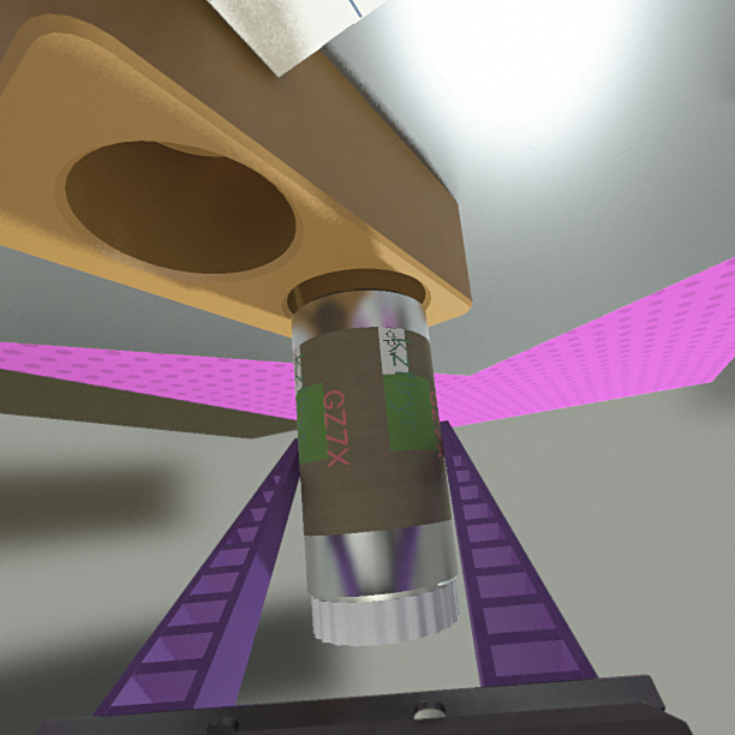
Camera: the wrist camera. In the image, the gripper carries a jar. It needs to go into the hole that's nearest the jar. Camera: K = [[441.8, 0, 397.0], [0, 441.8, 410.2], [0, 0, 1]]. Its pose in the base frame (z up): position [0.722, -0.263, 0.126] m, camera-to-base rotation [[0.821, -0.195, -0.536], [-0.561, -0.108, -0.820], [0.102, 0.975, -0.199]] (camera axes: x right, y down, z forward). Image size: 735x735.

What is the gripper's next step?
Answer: It's lined up and straight, so slide it straight in.

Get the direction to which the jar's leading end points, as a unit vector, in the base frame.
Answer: [0.00, 0.00, -1.00]

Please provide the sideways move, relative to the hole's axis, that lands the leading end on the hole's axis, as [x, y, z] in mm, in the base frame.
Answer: [-0.1, 0.2, 0.0]

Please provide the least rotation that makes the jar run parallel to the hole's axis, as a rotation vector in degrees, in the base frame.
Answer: [0, 0, 0]

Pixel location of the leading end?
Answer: (359, 317)

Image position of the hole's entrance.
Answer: (357, 307)

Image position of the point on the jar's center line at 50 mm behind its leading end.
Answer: (370, 442)

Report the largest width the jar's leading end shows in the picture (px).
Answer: 124 px

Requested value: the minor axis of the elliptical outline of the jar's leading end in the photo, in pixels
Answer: 51 px

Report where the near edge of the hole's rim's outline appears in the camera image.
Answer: (354, 272)

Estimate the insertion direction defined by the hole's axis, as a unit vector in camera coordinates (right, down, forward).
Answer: [-0.10, -0.97, 0.20]

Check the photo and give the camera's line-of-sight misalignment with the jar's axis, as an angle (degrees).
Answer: 66°

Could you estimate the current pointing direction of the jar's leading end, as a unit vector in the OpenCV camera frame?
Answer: [-0.10, -0.97, 0.20]

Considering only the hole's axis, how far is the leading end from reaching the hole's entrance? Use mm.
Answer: 4.5 mm

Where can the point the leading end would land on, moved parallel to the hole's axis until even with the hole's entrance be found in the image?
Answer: (358, 307)
